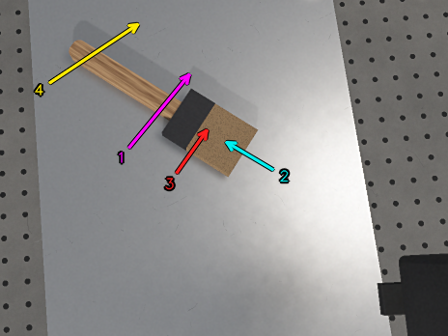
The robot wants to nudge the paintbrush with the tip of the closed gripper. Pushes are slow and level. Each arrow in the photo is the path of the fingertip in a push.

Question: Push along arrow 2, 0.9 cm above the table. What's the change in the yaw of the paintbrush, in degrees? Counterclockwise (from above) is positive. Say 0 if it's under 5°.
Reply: 0
